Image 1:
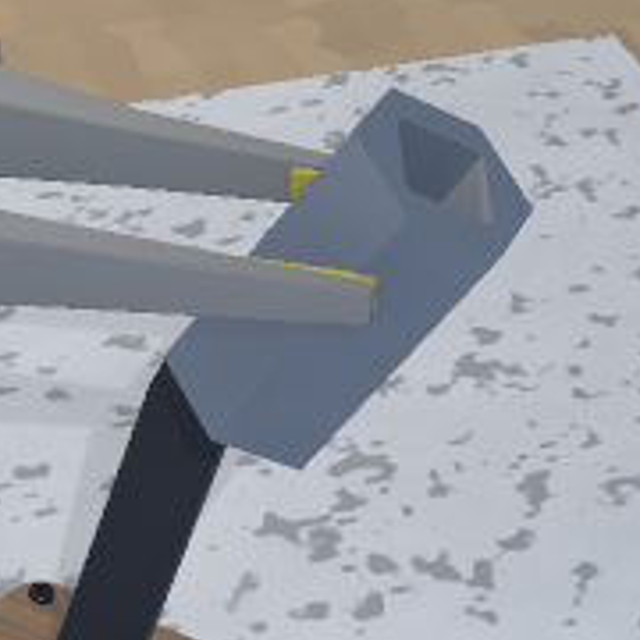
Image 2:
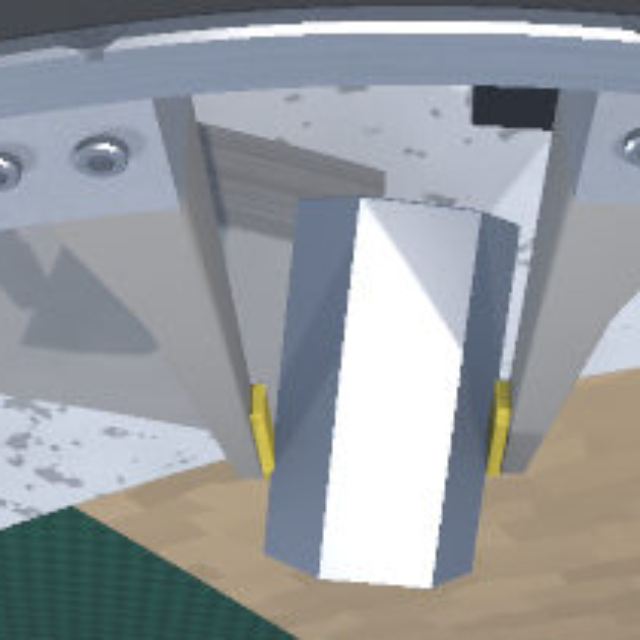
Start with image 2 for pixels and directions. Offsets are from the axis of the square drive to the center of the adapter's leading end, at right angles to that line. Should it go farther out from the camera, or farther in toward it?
Farther in toward the camera, 7.2 mm.
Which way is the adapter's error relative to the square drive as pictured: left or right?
Left
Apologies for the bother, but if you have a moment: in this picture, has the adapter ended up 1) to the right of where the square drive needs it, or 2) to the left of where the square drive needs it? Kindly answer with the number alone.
2
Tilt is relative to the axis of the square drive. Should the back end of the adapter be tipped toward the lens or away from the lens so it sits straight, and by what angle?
Toward the lens, 15°
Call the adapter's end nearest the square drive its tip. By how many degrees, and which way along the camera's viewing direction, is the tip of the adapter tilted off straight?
15° toward the camera
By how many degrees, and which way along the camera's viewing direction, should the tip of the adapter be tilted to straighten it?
15° away from the camera
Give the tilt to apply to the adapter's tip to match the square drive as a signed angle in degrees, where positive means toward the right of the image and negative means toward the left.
-5°
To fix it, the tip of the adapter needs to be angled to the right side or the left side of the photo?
It needs to be angled to the left side.
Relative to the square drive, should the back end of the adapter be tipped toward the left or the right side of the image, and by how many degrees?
Toward the right side, 5 degrees
